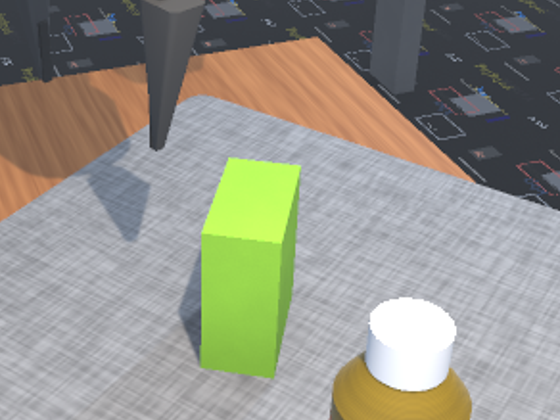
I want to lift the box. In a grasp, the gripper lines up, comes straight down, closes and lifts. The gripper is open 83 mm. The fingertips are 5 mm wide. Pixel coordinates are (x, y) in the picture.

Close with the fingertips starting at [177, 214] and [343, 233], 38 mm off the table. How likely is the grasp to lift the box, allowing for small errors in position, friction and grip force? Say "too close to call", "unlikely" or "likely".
unlikely
